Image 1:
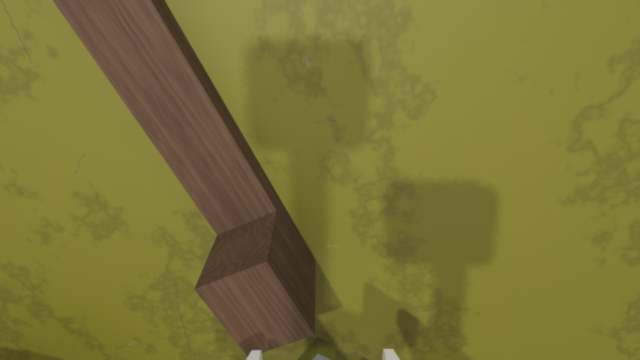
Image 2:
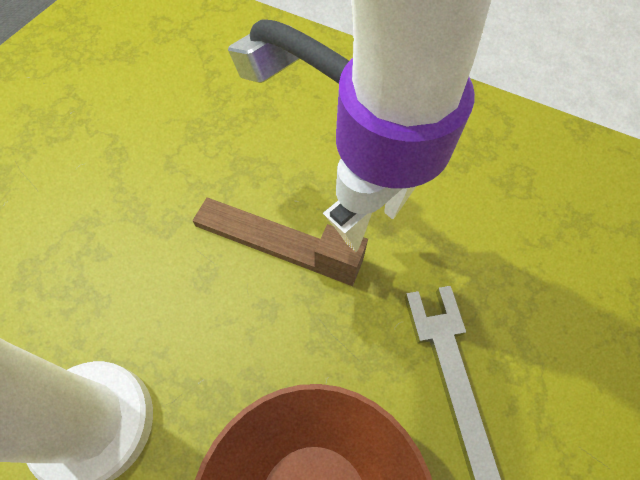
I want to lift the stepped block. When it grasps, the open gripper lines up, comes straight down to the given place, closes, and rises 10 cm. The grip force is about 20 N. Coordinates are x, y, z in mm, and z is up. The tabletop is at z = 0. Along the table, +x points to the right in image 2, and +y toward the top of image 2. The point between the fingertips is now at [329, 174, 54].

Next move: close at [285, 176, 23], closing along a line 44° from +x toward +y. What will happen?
It slips out as the fingers close.
